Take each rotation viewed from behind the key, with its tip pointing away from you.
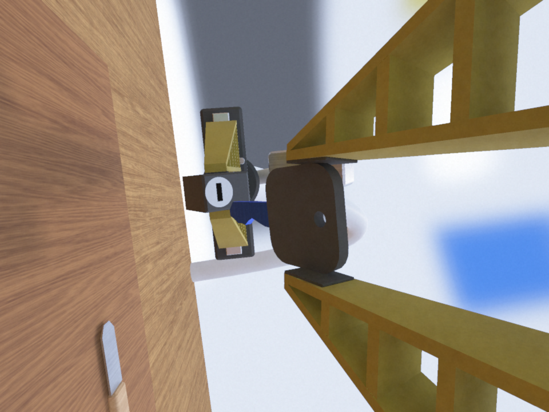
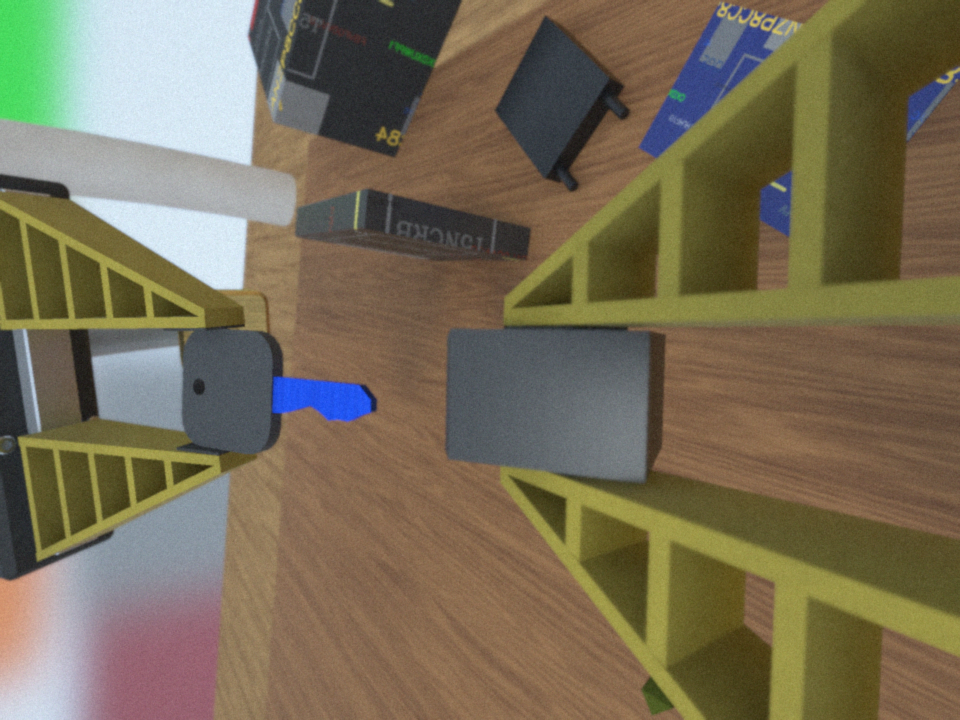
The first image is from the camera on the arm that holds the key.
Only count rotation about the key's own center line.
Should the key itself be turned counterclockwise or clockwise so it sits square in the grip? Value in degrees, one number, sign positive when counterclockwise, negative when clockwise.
-7
